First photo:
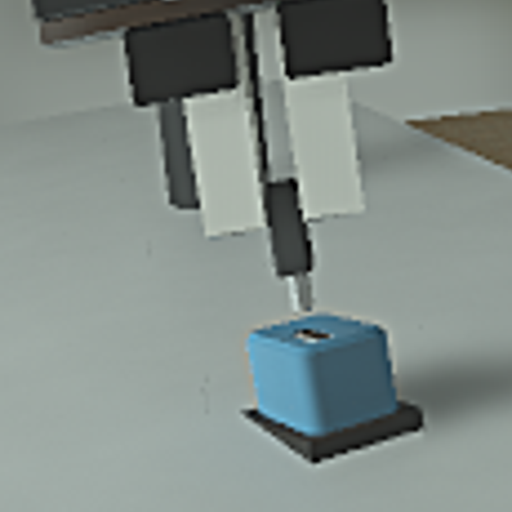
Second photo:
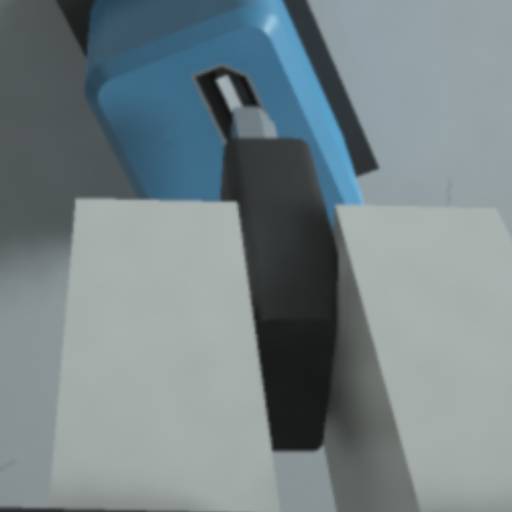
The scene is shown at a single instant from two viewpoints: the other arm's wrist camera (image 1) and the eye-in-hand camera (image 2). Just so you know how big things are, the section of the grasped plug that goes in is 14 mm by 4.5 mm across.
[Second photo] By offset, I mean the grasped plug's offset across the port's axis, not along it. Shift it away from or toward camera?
Toward
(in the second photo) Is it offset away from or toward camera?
Away
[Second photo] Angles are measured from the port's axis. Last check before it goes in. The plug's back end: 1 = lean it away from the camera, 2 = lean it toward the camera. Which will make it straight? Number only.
2
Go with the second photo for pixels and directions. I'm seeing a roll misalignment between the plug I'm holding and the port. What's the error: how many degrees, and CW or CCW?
25° CW
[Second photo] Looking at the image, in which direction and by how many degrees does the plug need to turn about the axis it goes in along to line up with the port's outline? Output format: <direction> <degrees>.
counterclockwise 25
